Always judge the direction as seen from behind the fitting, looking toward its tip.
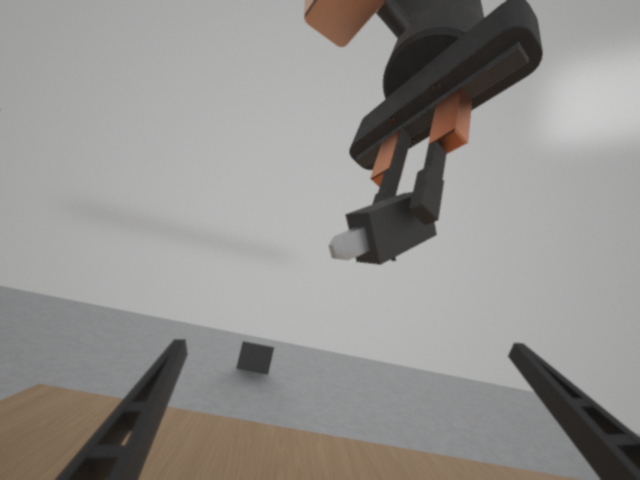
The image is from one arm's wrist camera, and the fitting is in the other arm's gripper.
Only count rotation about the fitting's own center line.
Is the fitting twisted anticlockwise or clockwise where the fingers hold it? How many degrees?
15.5° anticlockwise
